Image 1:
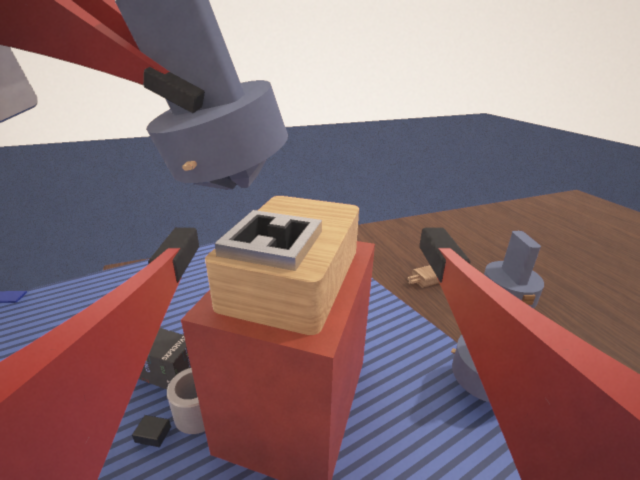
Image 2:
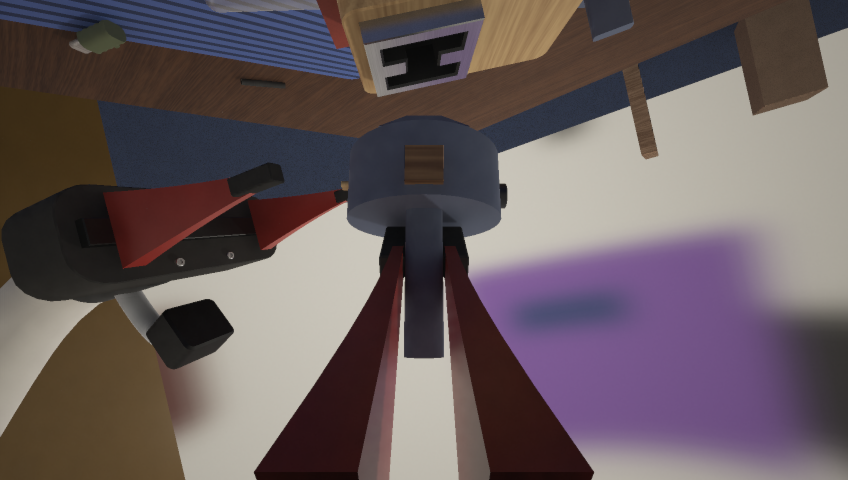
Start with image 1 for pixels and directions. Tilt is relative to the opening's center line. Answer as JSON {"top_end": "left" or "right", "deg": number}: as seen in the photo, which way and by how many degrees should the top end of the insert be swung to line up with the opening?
{"top_end": "right", "deg": 17}

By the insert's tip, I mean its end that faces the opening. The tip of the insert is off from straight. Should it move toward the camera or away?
toward

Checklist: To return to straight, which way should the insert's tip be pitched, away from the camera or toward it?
The tip should be pitched 6° toward the camera.

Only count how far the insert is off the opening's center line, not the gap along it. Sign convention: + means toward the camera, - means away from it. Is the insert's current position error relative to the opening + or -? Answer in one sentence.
The error is +.

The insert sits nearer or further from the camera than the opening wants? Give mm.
Nearer, 0.7 mm.

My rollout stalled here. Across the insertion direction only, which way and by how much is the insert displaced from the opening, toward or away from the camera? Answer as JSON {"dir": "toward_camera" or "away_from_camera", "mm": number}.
{"dir": "toward_camera", "mm": 0.7}

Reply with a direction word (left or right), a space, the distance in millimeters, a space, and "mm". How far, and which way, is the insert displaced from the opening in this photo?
left 12.7 mm
